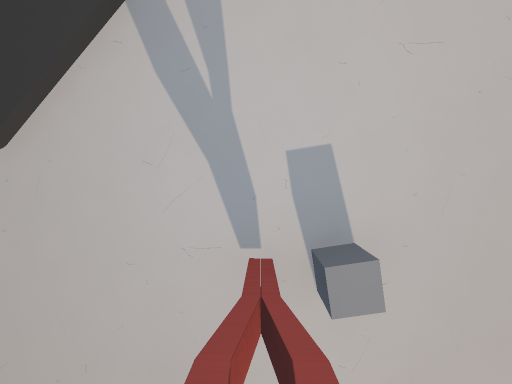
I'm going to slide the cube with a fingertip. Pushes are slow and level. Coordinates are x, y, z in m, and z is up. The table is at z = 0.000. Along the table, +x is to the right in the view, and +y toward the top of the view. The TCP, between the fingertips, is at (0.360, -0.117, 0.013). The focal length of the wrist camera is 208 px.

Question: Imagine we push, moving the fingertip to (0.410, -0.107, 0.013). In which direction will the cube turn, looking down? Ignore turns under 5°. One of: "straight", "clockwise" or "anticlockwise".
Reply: clockwise

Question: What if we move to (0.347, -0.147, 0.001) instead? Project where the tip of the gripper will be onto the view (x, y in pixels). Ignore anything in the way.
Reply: (240, 312)

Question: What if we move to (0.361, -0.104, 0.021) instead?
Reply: (263, 259)

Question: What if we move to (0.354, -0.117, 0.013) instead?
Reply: (249, 275)

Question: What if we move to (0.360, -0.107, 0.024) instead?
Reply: (260, 266)
